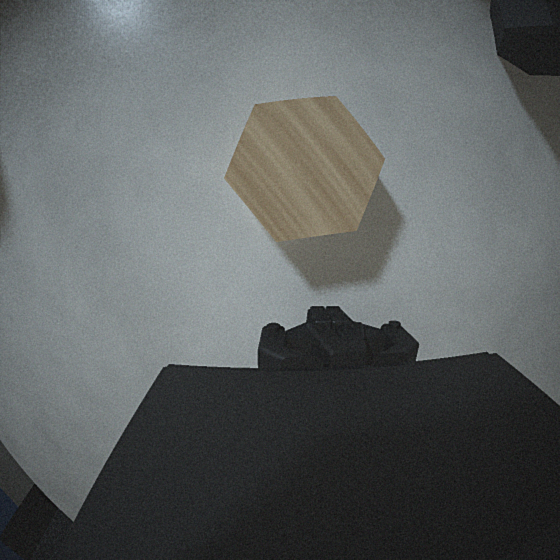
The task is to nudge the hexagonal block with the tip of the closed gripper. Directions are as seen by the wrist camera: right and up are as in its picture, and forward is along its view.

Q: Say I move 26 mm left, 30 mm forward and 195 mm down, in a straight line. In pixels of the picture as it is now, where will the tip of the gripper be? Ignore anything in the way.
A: (271, 555)

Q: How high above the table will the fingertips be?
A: 29 mm

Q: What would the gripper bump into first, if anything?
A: Nothing
